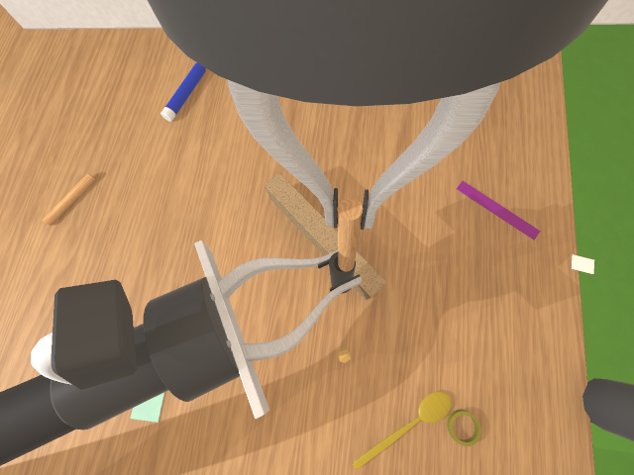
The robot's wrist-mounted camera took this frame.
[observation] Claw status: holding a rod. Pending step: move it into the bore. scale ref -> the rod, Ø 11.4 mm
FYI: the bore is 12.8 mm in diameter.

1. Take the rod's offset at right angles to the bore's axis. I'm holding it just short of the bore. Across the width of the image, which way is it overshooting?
To the right.

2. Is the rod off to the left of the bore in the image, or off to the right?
It's off to the right.

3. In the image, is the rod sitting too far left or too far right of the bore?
Right
